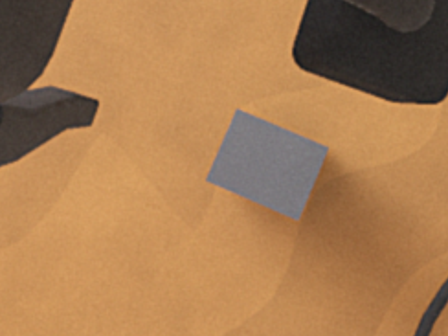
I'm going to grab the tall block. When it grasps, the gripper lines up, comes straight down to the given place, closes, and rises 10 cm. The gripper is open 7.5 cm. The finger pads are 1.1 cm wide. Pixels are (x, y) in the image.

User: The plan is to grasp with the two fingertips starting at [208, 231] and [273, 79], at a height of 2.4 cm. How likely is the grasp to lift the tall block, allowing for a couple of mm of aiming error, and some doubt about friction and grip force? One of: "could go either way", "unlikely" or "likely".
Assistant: likely
